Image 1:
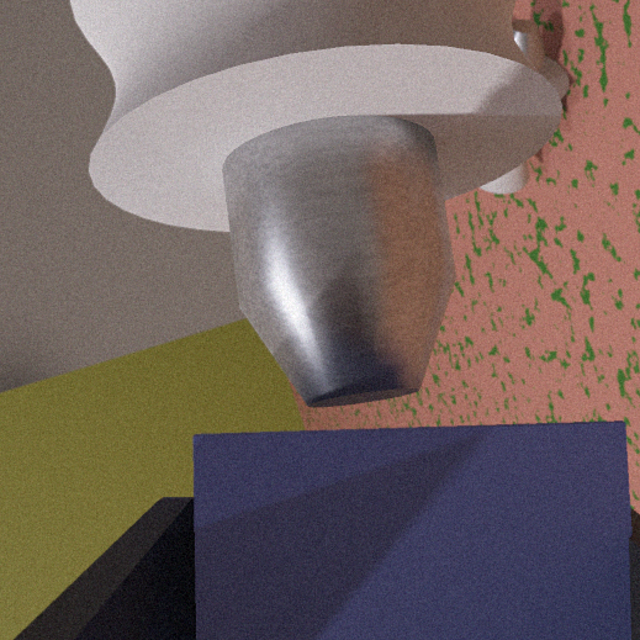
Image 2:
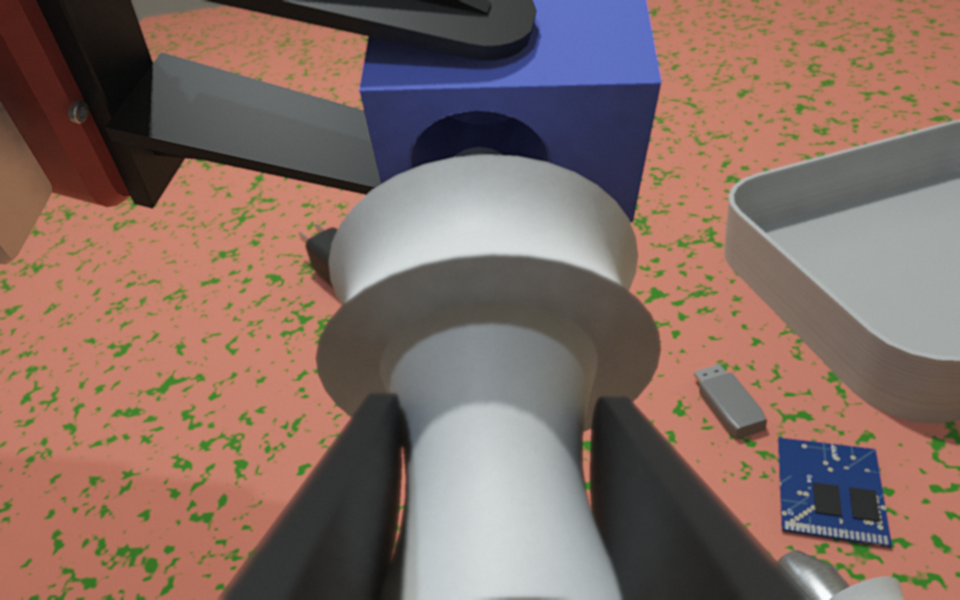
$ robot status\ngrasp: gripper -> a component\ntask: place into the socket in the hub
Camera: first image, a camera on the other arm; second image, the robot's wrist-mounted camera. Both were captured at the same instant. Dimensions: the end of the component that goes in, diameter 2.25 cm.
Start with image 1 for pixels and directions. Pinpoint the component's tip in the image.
(363,398)

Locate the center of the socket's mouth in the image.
(383,430)

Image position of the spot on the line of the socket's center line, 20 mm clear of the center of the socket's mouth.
(377,237)

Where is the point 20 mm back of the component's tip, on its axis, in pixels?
(336,209)

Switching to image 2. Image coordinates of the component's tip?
(478,172)

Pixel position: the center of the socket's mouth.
(479,166)

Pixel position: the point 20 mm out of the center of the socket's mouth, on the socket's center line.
(477,251)

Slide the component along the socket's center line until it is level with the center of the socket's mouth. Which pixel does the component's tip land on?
(479,159)

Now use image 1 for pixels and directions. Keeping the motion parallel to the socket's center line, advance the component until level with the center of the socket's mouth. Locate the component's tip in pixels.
(364,431)

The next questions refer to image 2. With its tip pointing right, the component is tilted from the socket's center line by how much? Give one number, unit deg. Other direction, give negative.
-3

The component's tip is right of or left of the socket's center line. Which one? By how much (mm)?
0 mm

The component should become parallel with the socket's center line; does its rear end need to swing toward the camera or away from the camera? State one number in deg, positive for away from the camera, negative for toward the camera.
6

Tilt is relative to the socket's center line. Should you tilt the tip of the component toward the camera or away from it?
toward

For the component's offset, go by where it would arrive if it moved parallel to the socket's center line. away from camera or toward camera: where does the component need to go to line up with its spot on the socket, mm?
away from camera, 2 mm

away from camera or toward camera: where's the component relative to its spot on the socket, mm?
toward camera, 2 mm

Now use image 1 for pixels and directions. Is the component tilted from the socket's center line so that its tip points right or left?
Right

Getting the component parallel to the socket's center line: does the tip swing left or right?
Left

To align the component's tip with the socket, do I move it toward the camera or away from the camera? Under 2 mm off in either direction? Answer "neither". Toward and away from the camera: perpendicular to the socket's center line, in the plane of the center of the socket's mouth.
neither
